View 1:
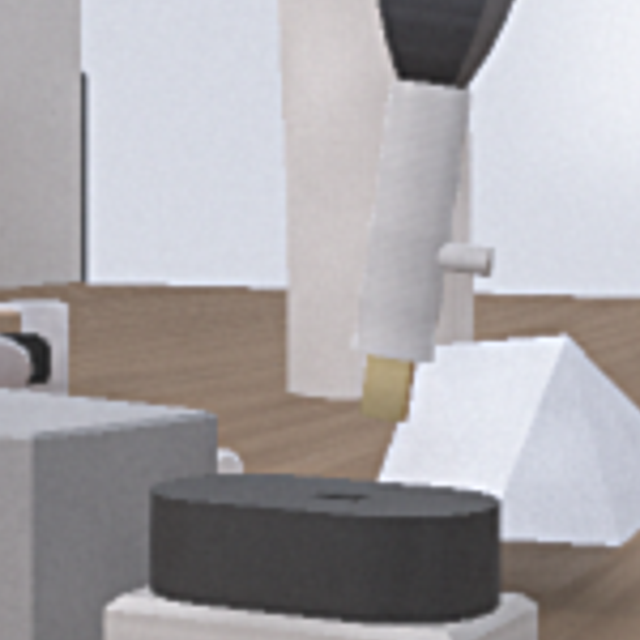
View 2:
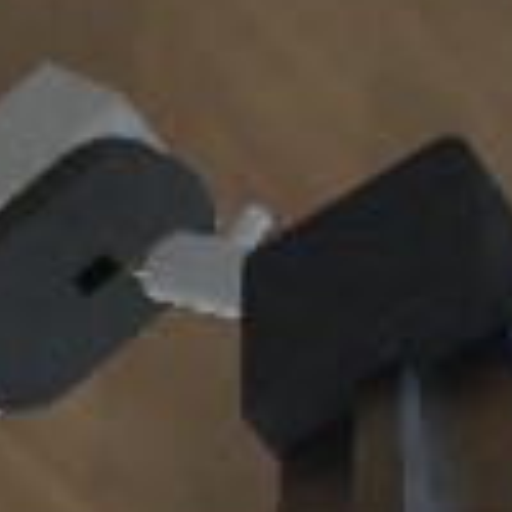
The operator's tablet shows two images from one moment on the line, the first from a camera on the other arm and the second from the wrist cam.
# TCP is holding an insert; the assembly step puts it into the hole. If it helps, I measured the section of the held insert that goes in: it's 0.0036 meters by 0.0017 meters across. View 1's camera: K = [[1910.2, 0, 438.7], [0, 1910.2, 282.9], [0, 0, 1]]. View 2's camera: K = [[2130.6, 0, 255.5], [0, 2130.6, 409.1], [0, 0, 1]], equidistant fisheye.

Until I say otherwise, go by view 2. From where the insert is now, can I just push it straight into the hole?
No. Swing the insert's tail end 5° left and 6° down in the image, pivoting on its tip. Roll it 9° clockwise, as seen from its tail end. Shift the insert 2.9 mm left and 2.4 mm down in the image. Then push it straight in.

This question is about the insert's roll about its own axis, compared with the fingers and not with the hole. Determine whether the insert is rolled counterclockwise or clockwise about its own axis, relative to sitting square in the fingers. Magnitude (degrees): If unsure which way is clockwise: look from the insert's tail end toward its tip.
Can't tell exactly from this view: probably between 19° clockwise and 14° counterclockwise. A closer look or another angle would help.
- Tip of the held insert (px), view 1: (383, 418)
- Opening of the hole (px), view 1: (339, 496)
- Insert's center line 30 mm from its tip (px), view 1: (438, 43)
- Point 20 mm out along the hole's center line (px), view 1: (340, 248)
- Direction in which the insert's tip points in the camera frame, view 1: [-0.15, 0.99, 0.08]
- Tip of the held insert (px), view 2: (148, 260)
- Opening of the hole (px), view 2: (97, 274)
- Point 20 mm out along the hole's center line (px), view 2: (167, 323)
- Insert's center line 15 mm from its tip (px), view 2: (220, 276)
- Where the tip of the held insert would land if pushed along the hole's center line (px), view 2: (126, 246)
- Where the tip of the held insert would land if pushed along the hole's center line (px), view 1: (382, 499)

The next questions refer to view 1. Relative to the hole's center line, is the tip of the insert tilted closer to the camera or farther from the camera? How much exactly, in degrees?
Farther, 2°

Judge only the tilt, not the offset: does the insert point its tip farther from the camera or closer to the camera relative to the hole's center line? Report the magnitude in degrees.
Farther, 2°

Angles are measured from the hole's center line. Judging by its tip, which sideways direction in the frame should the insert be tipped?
Right
